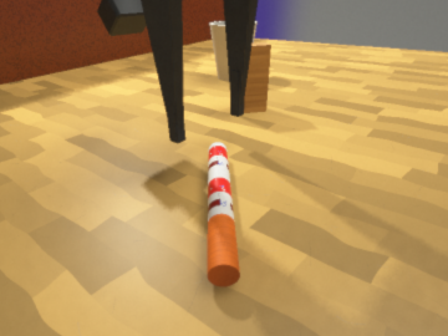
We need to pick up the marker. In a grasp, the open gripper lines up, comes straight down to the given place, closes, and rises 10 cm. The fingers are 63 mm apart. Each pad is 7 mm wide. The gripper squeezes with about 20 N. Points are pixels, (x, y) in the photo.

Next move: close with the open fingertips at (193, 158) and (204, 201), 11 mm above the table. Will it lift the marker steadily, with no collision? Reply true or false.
false
